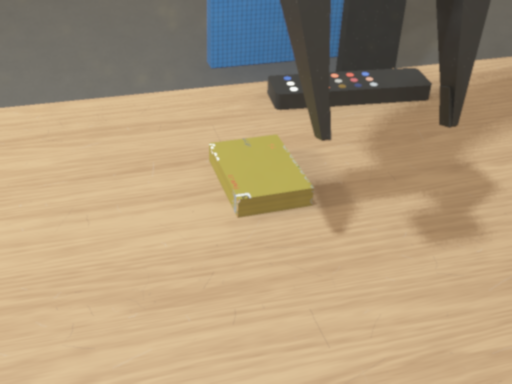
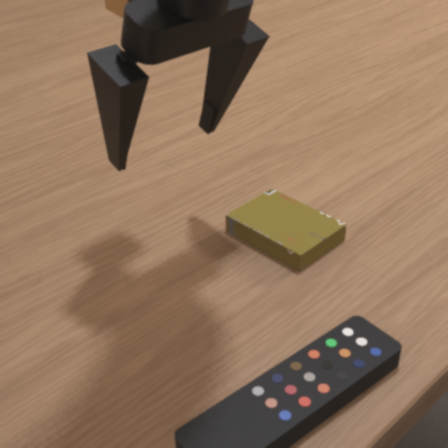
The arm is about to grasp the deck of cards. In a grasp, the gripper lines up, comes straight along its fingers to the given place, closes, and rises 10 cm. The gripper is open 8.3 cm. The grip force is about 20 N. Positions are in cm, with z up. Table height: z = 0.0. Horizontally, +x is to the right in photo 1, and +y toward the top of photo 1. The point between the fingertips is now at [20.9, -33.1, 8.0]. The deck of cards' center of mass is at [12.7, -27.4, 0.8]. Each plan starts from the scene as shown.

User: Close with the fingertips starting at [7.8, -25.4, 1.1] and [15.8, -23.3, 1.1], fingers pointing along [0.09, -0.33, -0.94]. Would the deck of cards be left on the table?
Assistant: No

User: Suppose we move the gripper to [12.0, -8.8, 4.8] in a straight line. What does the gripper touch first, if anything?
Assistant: Nothing

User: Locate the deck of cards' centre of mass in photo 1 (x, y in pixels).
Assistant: [258, 173]

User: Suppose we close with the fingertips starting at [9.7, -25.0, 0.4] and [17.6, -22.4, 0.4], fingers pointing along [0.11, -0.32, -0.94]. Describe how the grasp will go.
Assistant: A finger hits the deck of cards on the way in.

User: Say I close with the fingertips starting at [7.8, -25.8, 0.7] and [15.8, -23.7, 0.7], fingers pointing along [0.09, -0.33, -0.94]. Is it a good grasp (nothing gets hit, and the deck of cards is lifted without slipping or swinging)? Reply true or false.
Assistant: true

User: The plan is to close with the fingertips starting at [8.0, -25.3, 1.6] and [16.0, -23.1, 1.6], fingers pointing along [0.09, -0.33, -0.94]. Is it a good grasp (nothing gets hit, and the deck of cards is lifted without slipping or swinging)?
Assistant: Yes.

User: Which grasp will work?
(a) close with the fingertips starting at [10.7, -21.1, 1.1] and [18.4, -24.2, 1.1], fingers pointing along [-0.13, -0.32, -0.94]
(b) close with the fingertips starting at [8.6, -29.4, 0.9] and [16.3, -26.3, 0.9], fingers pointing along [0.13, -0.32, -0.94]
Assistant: (b)

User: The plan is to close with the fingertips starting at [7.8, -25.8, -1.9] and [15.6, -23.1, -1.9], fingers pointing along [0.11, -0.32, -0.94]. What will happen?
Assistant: A finger hits the table on the way in.

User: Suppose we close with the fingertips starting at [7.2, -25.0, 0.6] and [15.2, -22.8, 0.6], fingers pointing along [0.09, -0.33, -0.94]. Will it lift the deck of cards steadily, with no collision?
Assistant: Yes
